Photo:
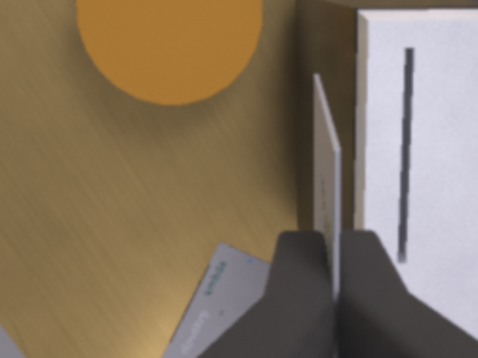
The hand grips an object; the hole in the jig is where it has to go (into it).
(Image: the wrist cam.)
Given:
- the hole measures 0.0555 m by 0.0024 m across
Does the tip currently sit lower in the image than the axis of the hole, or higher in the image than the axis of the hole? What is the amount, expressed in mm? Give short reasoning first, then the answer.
Tip at (316, 183), hole at (405, 160)
Gap along the axis ≈ 3.8 mm
Pushed straight in, it lands at (315, 179)
Its miss has a component of 19.8 px down in the image
Scale that way ≈ 3.85 px/mm
Offset = 19.8 / 3.85 = 5.1 mm
Answer: lower, 5.1 mm
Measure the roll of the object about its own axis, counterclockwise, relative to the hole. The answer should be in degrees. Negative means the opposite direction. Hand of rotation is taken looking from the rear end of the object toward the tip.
0
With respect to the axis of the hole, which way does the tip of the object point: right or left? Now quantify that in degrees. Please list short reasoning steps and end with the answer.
Tip at (316, 183)
50 mm back along its center line: (324, 247)
If it were straight, that would be at (321, 250)
The difference has a component of 3.9 px right
At about 5.18 px/mm, that's 3.9 / 5.18 = 0.8 mm
Its rear end leans asin(0.8 / 50) = 1° that way, so its tip points left
Answer: left, 1°
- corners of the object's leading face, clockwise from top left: (314, 79), (318, 79), (317, 279), (314, 279)
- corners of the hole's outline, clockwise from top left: (404, 48), (414, 47), (406, 263), (397, 263)
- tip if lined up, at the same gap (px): (407, 163)
